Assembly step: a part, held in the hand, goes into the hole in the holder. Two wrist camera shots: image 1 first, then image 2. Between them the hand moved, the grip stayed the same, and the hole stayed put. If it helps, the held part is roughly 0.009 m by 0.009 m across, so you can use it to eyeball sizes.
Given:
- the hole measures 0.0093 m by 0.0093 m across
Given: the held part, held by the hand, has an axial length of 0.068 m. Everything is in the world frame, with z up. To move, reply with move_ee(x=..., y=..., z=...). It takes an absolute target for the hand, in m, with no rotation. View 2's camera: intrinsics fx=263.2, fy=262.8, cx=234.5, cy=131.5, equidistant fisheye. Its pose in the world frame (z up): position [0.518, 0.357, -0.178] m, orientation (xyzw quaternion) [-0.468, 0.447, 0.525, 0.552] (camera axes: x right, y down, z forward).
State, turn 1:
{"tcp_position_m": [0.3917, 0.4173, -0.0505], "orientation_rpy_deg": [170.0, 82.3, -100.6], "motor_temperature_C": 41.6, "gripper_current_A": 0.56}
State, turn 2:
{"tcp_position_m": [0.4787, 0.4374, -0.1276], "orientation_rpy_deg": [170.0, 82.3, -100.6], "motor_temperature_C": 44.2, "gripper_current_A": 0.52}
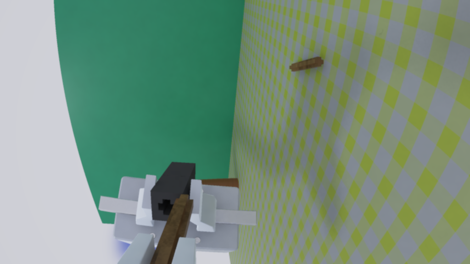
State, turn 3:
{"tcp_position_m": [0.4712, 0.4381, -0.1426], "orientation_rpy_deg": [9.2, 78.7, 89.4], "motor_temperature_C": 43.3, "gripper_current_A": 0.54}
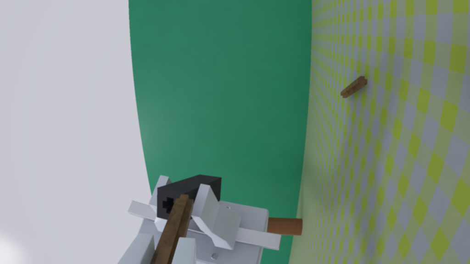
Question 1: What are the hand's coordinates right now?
[0.4712, 0.4381, -0.1426]
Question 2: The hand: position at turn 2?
[0.4787, 0.4374, -0.1276]
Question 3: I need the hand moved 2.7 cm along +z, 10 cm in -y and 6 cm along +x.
move_ee(x=0.5312, y=0.3381, z=-0.1156)
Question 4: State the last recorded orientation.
[9.2, 78.7, 89.4]
